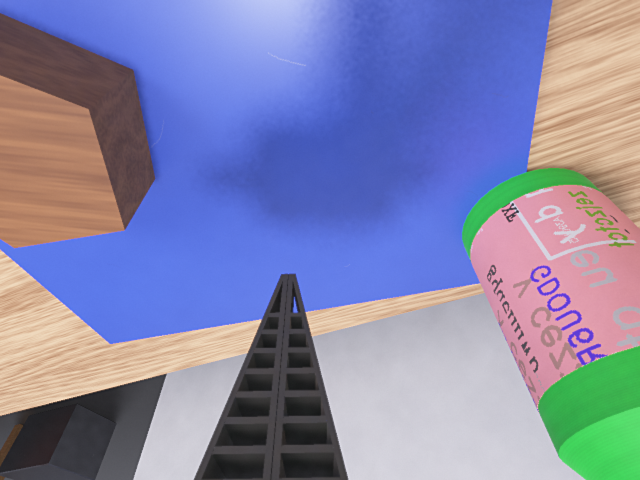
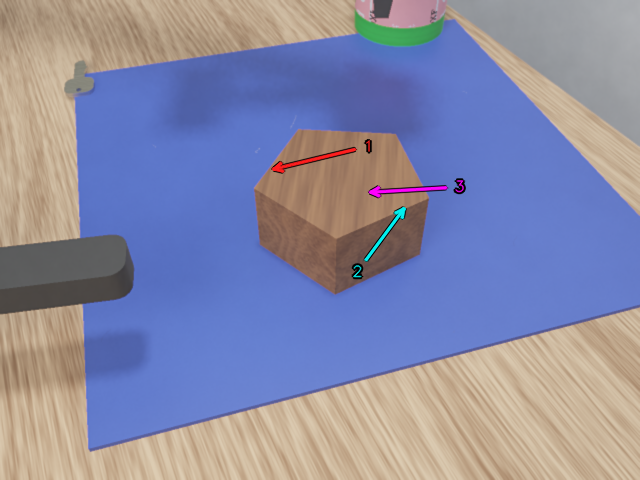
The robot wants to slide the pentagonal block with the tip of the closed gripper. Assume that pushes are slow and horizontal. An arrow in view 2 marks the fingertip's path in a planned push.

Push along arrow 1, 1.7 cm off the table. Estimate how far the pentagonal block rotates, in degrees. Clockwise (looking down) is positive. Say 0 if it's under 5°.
-17
